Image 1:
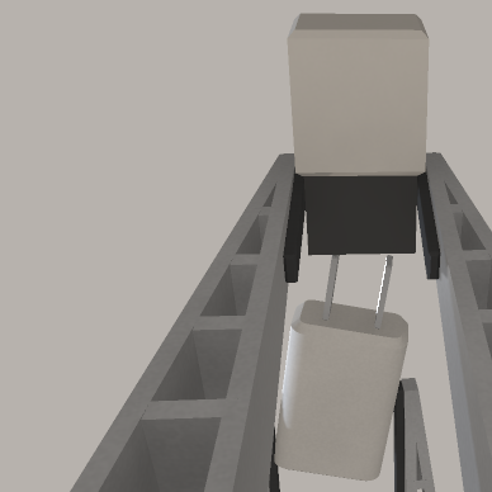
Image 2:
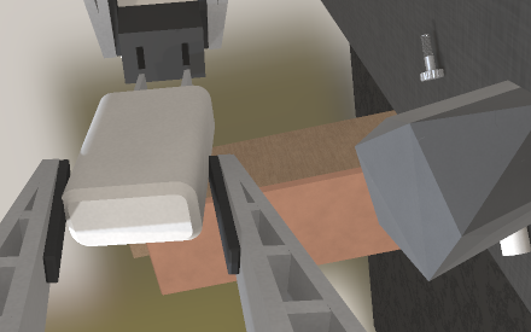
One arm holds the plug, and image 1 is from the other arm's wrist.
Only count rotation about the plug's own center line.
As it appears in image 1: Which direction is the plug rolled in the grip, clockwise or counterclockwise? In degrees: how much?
Clockwise, 10 degrees
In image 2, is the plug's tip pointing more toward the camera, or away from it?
Away
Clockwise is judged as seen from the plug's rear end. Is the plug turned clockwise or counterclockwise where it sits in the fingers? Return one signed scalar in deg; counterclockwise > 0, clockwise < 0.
+10
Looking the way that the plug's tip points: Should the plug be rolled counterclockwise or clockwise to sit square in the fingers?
Clockwise
